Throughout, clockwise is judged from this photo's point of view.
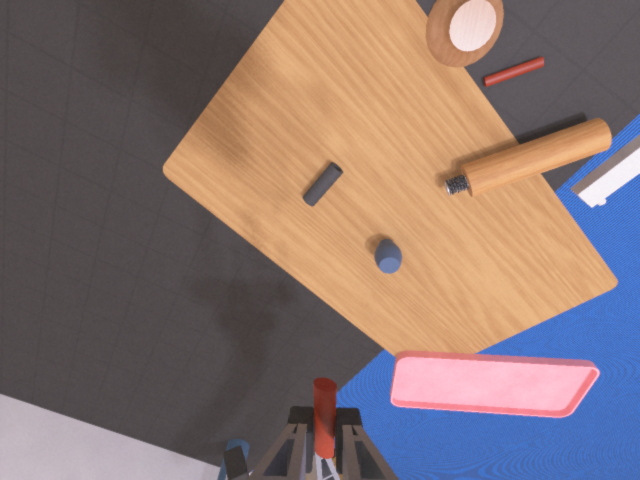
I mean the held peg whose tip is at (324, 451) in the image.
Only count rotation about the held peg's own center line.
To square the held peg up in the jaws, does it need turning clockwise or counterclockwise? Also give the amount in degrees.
counterclockwise, 17°
